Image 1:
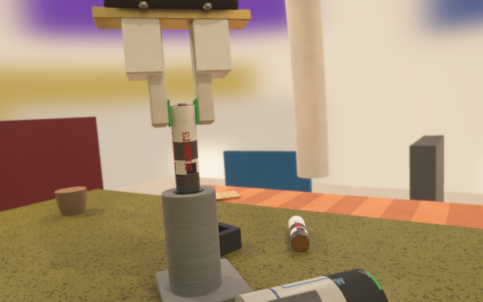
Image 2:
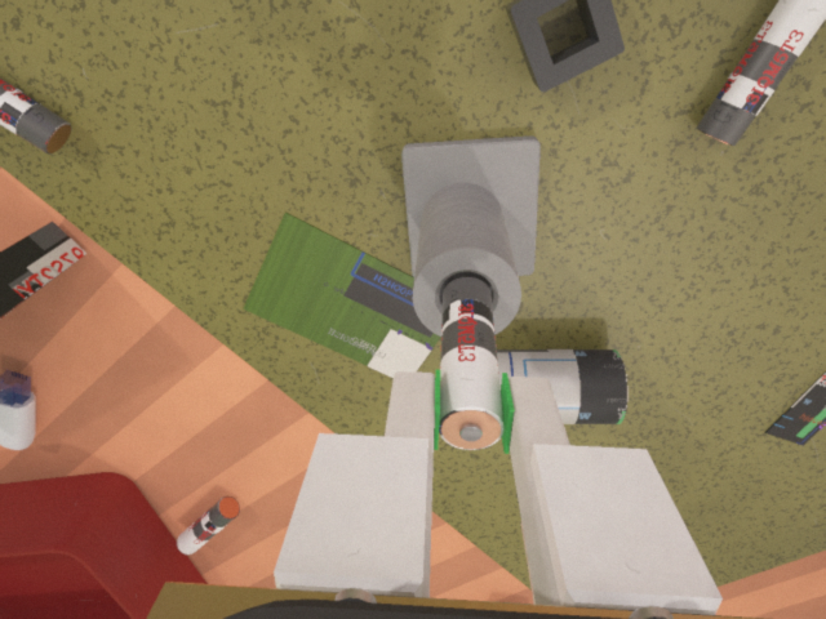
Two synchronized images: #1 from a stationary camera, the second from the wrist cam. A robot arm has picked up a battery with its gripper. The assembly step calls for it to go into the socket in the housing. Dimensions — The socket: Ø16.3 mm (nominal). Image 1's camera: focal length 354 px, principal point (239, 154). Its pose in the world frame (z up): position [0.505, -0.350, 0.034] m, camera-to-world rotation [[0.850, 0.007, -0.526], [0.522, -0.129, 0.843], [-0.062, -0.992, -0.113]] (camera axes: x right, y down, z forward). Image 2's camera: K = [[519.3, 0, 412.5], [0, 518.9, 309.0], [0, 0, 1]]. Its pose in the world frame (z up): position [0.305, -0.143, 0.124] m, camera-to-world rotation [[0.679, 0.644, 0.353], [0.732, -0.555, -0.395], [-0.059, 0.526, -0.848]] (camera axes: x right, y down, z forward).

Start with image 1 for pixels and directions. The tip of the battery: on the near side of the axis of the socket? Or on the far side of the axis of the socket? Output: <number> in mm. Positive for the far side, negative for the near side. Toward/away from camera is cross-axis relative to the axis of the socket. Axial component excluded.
1
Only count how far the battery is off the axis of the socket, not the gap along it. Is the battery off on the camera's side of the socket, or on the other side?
the other side
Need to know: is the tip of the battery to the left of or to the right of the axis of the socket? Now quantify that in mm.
0 mm
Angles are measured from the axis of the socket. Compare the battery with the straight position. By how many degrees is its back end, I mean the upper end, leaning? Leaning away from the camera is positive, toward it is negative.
-6°
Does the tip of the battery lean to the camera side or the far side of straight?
It leans to the far side, by 6°.
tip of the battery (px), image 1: (188, 189)
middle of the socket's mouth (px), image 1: (188, 191)
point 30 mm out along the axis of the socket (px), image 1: (184, 140)
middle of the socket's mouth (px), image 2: (466, 297)
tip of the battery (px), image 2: (466, 296)
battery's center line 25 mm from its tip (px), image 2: (468, 353)
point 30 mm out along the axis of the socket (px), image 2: (469, 359)
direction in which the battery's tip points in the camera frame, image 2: [0.06, -0.61, 0.79]
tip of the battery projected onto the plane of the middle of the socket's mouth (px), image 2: (466, 295)
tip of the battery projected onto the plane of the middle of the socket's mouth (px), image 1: (188, 190)
